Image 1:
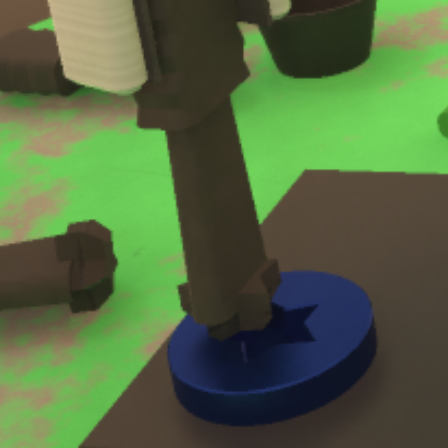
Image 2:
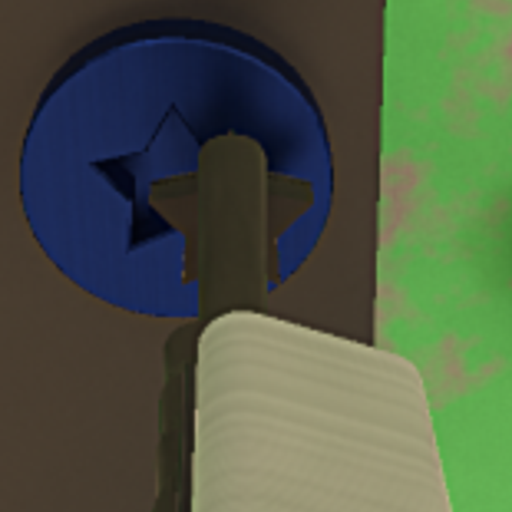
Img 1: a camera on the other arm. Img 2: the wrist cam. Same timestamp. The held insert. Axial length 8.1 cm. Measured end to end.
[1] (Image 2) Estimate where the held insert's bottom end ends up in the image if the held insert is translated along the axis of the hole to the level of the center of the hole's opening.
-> (231, 185)

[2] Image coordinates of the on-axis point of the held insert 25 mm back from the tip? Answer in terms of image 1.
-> (216, 210)

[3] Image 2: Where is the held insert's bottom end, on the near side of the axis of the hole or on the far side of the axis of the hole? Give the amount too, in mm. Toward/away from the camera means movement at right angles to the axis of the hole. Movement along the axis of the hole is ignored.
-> 0.5 mm to the near side

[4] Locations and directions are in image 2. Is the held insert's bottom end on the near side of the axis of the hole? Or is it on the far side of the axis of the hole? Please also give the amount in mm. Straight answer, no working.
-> 0.5 mm to the near side

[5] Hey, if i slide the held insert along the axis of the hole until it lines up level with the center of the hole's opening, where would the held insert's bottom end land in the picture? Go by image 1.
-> (238, 325)

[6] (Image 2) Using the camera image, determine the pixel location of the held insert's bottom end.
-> (231, 189)

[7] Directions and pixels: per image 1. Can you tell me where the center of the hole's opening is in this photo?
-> (271, 326)

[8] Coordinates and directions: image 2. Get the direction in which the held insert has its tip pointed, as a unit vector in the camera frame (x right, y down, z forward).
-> [0.00, -0.44, 0.90]

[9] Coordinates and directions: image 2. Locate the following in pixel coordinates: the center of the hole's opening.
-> (176, 187)

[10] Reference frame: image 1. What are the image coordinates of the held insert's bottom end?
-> (237, 320)

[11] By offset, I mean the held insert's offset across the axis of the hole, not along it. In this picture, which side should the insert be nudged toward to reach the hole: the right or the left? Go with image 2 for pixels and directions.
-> It should be nudged toward the left.

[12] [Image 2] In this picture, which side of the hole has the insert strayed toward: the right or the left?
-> It has strayed toward the right.

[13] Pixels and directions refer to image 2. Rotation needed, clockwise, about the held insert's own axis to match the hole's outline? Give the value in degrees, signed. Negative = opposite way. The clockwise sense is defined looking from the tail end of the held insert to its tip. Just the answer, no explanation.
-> -2

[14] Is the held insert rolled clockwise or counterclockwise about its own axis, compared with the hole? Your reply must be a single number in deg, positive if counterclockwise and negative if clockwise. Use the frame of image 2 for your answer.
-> -2

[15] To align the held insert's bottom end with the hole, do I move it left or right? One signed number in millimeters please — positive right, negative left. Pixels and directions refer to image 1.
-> +6.0

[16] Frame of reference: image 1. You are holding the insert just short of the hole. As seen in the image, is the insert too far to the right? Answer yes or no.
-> No
